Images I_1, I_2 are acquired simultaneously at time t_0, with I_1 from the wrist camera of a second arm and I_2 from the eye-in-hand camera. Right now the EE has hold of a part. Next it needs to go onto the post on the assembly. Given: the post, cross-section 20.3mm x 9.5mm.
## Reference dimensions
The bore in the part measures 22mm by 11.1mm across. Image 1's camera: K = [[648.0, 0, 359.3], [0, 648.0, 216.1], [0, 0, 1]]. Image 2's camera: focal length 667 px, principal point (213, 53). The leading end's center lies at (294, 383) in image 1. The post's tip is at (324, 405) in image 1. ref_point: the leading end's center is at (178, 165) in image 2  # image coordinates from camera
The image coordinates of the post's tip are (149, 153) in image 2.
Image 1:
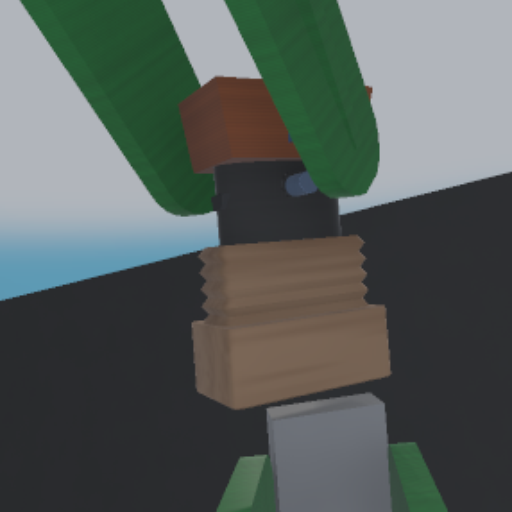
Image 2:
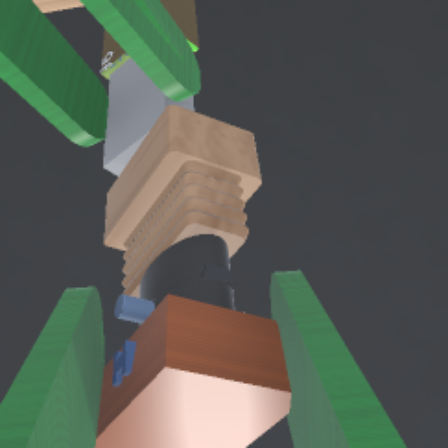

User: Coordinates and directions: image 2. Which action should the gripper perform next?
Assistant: Roll the part 17° clockwise, as seen from its back end. Move the part 6.4 mm left. Then guide it straight on.

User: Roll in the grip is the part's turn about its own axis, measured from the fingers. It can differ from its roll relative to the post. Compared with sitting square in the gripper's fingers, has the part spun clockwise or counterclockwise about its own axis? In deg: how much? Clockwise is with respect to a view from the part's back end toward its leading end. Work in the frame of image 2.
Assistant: clockwise, 31°
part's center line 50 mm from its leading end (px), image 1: (273, 122)
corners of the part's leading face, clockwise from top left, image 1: (194, 391), (338, 362), (394, 375), (235, 411)
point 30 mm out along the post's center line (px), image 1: (311, 243)
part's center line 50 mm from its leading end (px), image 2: (188, 396)
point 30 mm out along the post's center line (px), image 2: (148, 270)
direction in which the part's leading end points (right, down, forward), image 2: [-0.07, -0.61, 0.79]
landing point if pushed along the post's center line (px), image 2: (177, 152)
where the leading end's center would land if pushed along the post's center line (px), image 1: (295, 404)
